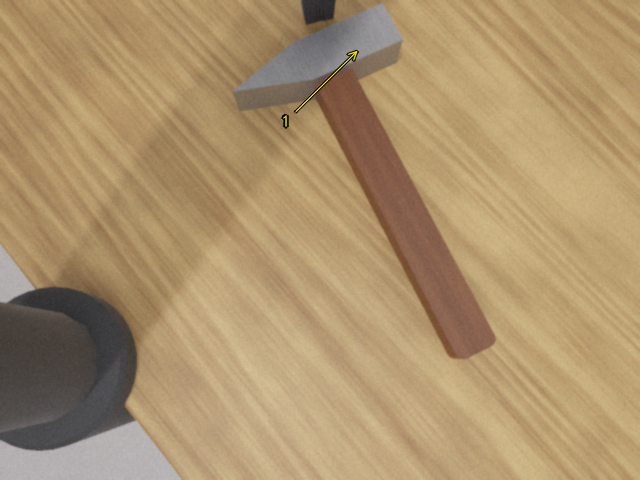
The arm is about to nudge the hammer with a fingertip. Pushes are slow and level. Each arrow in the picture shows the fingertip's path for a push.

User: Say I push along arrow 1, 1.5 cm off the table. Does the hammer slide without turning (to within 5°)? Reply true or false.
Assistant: true
